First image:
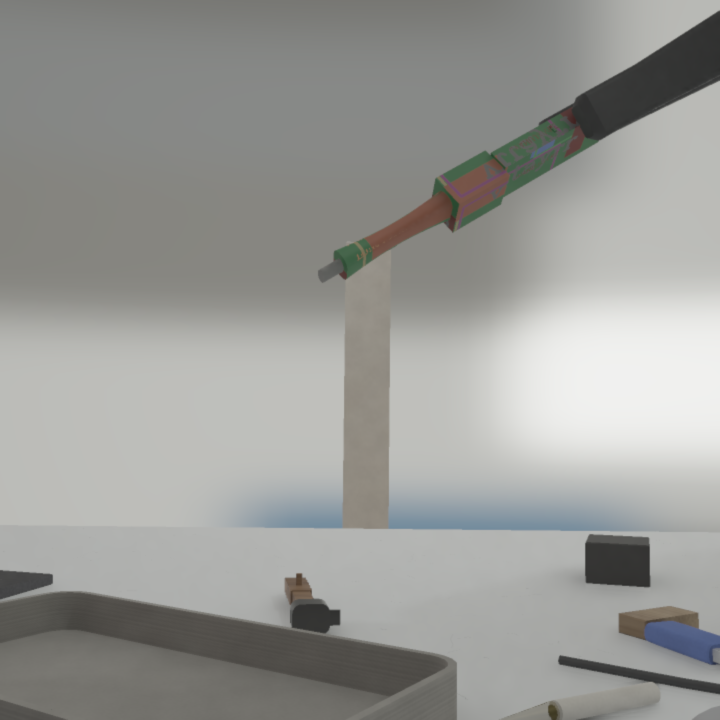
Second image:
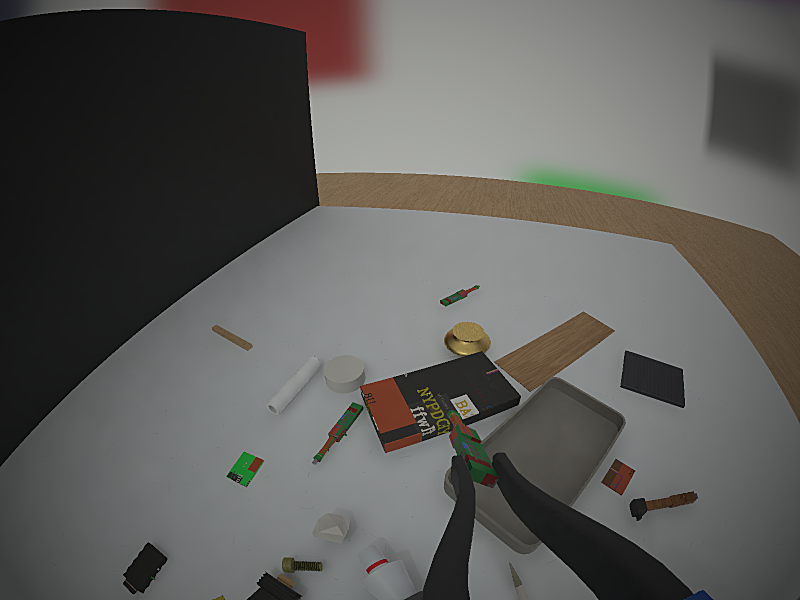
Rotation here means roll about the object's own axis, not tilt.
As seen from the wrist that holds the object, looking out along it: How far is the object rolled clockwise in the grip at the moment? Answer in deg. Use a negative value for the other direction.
27

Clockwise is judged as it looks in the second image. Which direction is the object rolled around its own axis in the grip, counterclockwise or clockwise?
clockwise

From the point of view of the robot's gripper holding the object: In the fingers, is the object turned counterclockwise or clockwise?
clockwise

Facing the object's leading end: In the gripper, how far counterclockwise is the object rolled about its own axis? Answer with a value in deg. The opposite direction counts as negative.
27
